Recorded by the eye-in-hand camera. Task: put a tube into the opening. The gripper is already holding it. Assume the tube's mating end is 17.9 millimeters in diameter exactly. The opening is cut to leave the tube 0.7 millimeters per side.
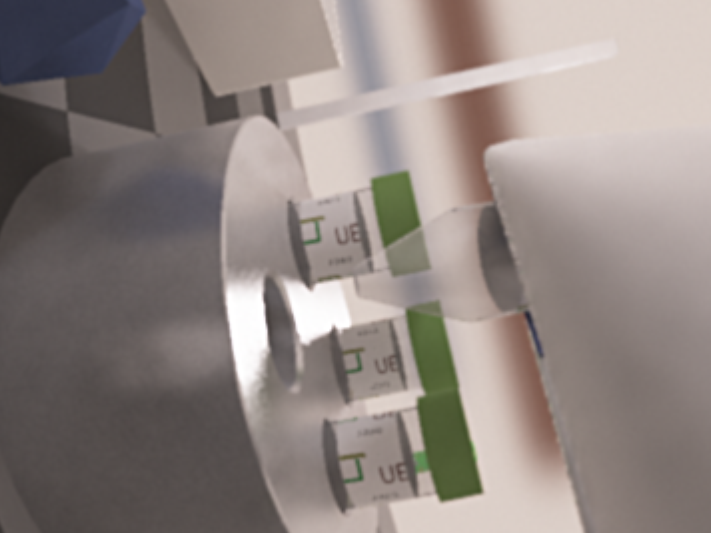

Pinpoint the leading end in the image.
[355, 282]

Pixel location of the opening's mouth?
[283, 331]

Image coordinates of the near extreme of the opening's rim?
[267, 335]

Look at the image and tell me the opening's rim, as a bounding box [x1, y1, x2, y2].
[264, 275, 301, 388]

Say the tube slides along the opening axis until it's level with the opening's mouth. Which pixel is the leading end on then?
[259, 300]

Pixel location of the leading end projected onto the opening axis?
[371, 315]

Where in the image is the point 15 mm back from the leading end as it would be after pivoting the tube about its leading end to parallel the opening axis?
[456, 260]

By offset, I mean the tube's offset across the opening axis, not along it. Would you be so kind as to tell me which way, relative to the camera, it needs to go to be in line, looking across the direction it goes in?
Away from the camera

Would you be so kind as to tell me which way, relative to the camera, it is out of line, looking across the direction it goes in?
Toward the camera

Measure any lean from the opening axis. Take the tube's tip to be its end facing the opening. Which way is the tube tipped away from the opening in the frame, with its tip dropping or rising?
rising

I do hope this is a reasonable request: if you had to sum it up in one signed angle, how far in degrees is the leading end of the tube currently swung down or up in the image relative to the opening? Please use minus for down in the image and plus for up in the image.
+3°

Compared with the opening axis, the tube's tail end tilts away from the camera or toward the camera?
Away

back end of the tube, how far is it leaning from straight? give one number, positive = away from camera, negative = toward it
+15°

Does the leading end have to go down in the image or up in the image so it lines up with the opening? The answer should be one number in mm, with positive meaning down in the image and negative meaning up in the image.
+5

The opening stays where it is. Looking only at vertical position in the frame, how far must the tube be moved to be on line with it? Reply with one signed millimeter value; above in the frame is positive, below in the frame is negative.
-5 mm
